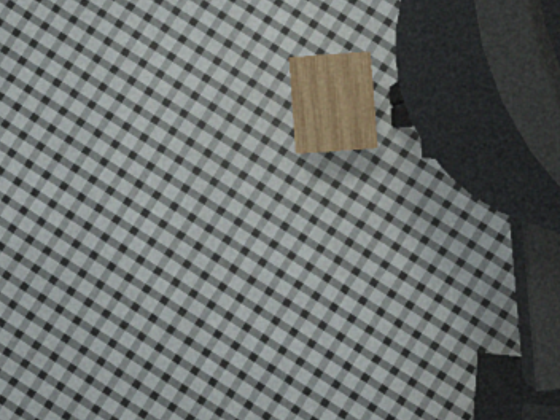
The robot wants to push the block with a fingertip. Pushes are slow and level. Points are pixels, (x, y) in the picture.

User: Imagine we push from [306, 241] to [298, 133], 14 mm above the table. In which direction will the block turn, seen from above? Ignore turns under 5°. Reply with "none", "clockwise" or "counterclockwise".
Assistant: clockwise
